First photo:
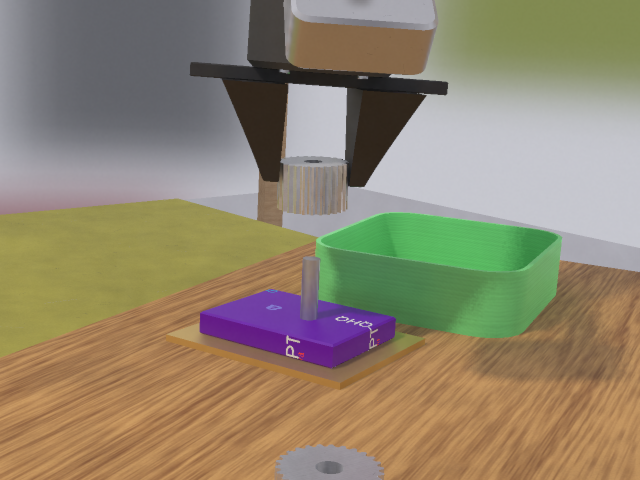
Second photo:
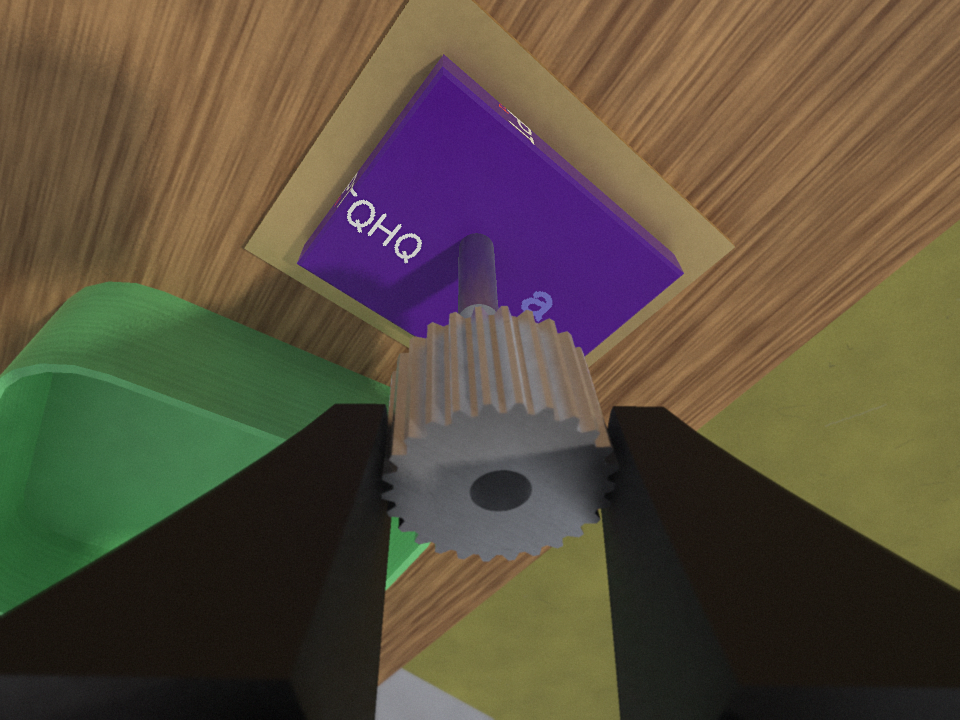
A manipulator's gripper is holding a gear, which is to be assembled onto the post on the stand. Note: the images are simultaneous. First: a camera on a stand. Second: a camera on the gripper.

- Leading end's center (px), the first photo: x=312, y=207
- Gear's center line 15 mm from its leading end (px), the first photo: x=312, y=175
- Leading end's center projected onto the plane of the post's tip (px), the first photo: x=309, y=260
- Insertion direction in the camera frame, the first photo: [-0.05, 0.98, 0.21]

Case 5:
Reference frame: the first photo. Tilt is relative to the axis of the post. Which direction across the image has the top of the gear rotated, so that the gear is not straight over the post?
Left

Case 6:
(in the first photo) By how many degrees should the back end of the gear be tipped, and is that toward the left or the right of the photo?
1.8°, toward the right.

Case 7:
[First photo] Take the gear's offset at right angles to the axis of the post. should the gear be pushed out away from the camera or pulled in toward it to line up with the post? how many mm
pushed out away from the camera, 4.5 mm
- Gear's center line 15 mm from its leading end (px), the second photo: x=497, y=456
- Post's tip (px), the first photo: x=311, y=258
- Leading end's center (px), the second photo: x=490, y=388
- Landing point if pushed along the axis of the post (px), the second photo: x=486, y=302
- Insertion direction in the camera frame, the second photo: [-0.02, -0.63, 0.78]
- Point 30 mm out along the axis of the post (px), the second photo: x=482, y=430
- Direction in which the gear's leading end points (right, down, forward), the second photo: [-0.05, -0.61, 0.79]
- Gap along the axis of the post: 24.8 mm
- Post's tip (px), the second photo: x=478, y=321
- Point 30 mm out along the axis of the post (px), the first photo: x=314, y=194
